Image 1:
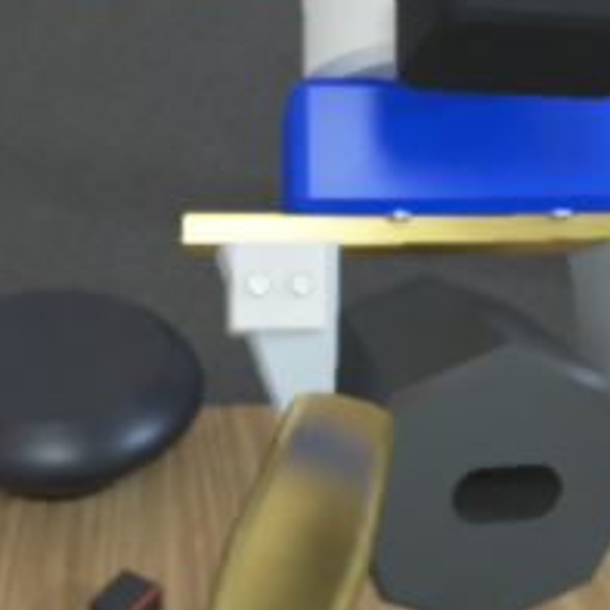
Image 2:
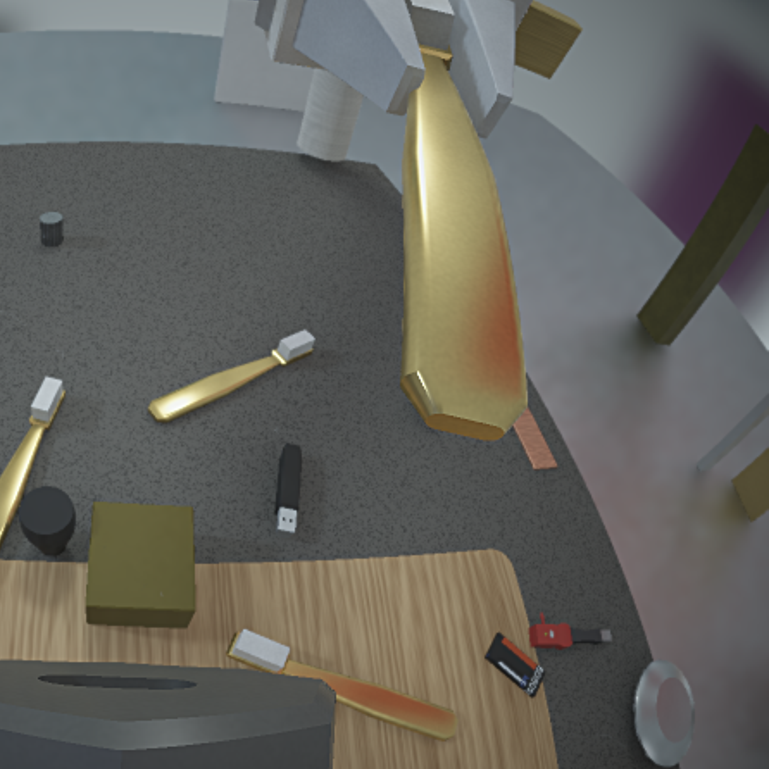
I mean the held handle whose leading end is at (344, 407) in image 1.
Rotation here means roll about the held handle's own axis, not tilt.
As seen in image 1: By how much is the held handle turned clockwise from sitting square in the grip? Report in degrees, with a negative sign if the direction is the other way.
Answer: +10
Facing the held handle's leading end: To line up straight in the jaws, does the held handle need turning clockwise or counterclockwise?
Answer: clockwise
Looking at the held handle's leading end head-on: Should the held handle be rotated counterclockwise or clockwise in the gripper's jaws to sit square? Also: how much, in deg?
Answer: clockwise, 10°
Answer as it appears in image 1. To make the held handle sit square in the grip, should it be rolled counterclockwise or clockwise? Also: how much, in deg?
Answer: counterclockwise, 10°
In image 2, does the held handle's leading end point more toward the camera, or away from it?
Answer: toward
